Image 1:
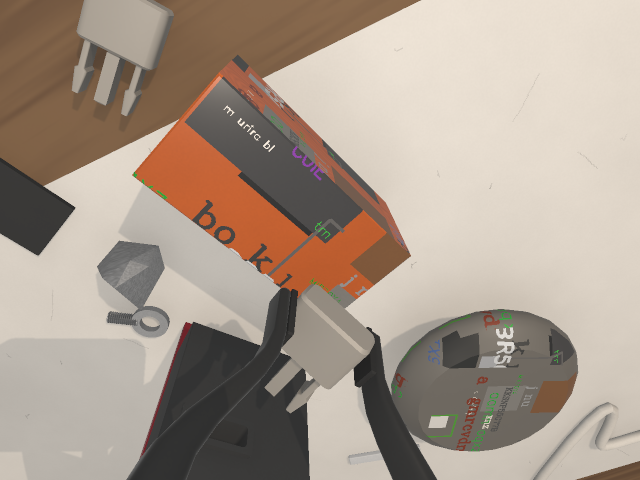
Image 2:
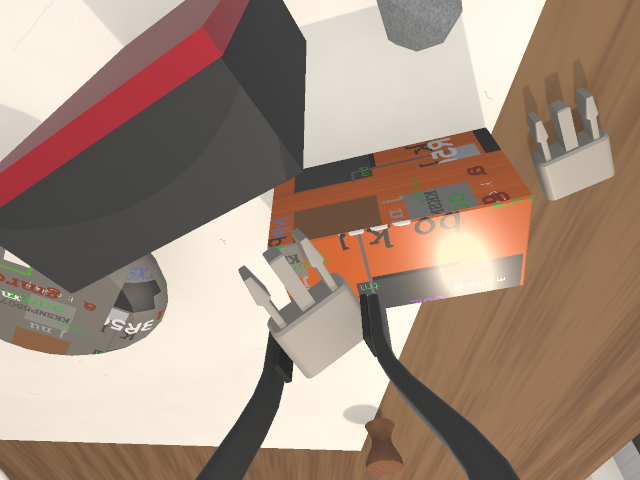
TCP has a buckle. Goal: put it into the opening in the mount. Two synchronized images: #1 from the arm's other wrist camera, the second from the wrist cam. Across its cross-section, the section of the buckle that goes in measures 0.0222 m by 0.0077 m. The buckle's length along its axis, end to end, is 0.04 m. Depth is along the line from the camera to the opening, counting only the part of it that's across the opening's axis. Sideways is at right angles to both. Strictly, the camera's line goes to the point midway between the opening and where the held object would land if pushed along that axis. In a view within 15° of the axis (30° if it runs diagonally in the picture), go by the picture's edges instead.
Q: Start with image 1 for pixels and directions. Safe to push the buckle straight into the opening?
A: Not yet. Tilt the buckle's rear end 6.1° left and 5.4° farther from the camera, pivoting on its tip. Turn it 27.5° counterclockwise, as seen from its rear end. Move the buckle 8 mm left and 5 mm closer to the camera. Then push it straight in.
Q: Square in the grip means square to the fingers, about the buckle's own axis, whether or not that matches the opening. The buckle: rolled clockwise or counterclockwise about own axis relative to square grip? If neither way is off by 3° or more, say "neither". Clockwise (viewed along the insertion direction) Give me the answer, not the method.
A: clockwise
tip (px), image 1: (274, 385)
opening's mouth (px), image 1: (217, 428)
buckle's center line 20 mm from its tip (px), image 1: (304, 354)
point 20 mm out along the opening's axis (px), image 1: (240, 393)
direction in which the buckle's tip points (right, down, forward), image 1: [-0.54, 0.68, 0.49]
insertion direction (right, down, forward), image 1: [-0.48, 0.78, 0.40]
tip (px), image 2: (271, 253)
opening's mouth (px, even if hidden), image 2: (237, 167)
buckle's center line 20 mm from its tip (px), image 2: (306, 303)
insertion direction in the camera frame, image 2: [-0.51, -0.64, -0.57]
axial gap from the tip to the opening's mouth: 27 mm
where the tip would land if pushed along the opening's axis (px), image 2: (205, 182)
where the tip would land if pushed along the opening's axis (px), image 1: (242, 431)
